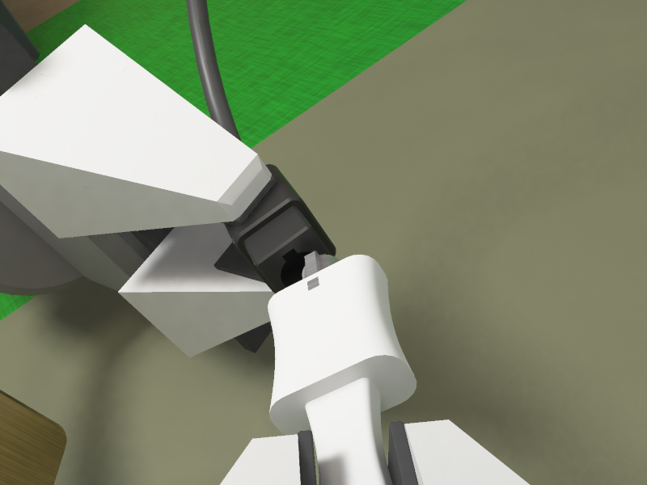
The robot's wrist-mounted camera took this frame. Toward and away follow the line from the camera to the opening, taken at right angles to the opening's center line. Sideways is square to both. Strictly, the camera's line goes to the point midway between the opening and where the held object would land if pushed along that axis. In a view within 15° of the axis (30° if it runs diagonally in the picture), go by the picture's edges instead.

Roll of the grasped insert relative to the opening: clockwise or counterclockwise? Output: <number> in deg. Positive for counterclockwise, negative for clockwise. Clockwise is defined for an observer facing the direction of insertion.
0
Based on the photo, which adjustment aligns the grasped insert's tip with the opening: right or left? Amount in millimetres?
3.1 mm left
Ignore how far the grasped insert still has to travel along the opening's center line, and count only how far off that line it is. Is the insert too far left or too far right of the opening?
right
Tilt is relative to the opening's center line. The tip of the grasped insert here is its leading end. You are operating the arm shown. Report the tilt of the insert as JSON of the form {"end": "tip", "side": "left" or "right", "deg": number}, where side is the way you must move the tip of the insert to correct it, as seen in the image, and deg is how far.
{"end": "tip", "side": "left", "deg": 16}
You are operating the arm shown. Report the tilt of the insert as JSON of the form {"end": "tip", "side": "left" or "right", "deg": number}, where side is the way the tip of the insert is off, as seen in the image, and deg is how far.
{"end": "tip", "side": "right", "deg": 16}
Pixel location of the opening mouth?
(302, 271)
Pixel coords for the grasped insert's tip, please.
(323, 269)
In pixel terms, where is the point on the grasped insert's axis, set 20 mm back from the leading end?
(336, 356)
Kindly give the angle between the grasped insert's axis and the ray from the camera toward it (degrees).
37
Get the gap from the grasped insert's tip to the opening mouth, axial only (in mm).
3.0
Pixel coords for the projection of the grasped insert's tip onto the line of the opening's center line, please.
(308, 281)
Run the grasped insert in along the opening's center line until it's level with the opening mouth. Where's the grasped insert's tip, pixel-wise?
(317, 259)
